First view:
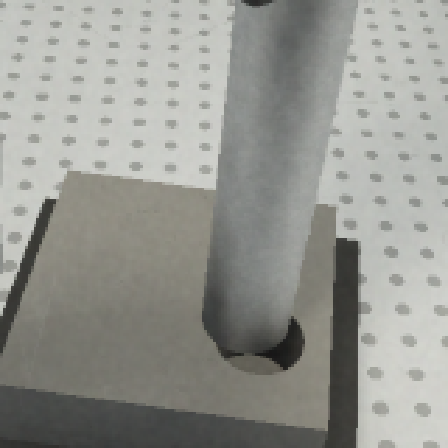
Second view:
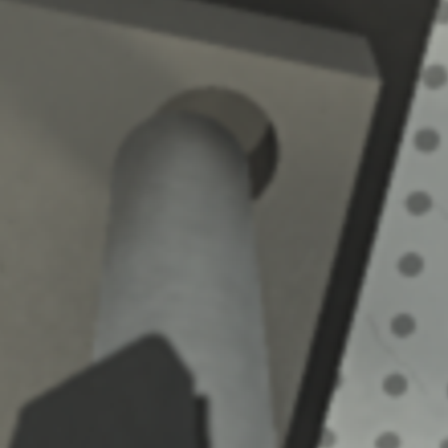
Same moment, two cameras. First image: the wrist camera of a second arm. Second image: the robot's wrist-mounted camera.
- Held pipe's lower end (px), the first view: x=245, y=318
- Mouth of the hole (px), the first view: x=259, y=337
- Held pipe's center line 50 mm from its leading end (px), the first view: x=275, y=129
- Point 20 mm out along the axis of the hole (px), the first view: x=270, y=273
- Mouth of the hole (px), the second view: x=209, y=152
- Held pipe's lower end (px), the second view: x=180, y=175
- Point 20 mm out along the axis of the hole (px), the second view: x=212, y=211
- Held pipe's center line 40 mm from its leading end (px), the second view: x=180, y=307
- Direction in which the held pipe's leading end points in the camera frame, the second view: [-0.01, -0.23, 0.97]
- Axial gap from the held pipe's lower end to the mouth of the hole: 2 mm
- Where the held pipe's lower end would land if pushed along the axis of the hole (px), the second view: x=180, y=170
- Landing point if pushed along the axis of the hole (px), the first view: x=244, y=323
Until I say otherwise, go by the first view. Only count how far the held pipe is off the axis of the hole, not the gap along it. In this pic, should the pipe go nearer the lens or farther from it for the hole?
Nearer
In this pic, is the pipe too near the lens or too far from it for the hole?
Too far
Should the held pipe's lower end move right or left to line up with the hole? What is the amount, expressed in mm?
Right, 4 mm
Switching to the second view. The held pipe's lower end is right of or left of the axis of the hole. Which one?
Left
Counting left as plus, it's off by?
4 mm
